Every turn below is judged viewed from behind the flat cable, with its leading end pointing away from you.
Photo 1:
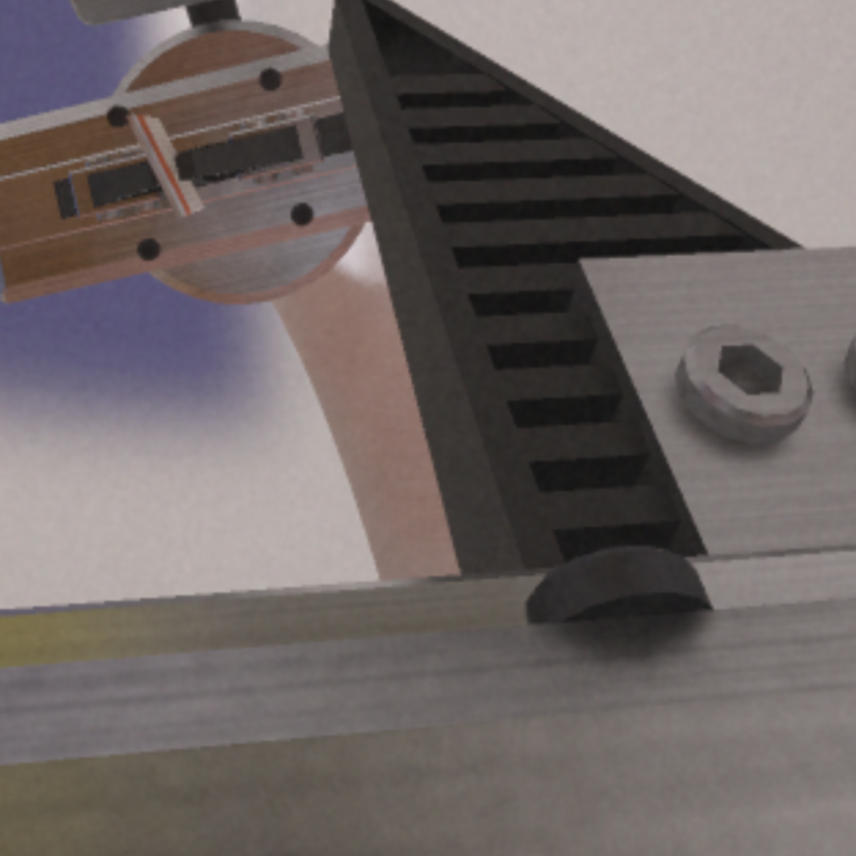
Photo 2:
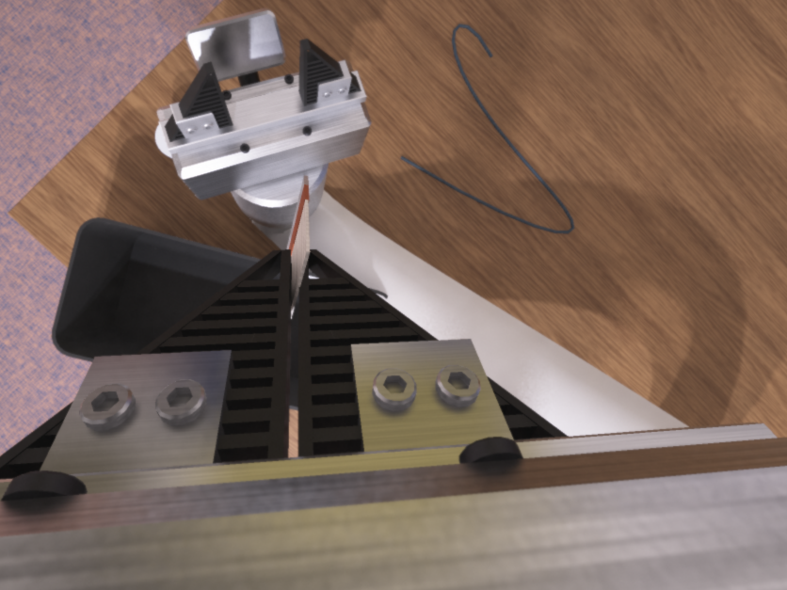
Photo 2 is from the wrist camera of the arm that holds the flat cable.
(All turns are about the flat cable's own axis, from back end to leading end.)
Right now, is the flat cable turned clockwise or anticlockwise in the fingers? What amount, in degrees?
Clockwise, 14°
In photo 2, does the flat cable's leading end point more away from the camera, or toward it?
Away
